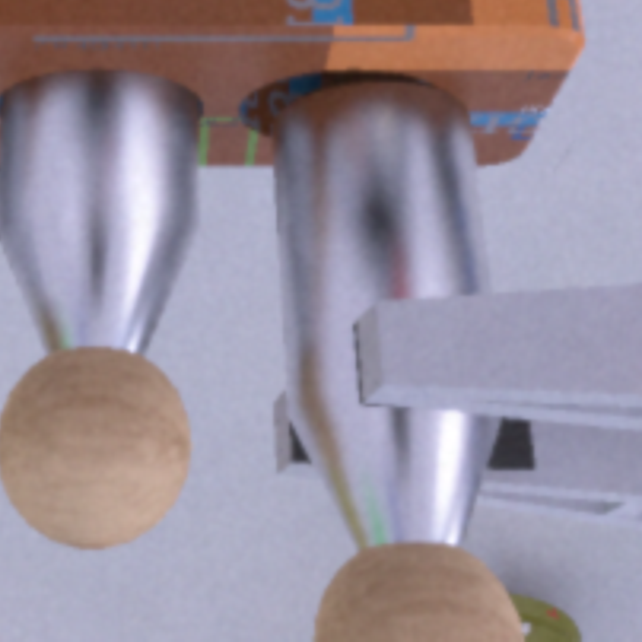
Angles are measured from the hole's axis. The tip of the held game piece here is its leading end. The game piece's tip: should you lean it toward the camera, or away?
toward

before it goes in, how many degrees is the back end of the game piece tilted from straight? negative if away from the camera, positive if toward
+3°

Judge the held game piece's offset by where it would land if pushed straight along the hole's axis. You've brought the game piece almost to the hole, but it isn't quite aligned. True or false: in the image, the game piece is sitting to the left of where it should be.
False

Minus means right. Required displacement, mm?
1.8 mm
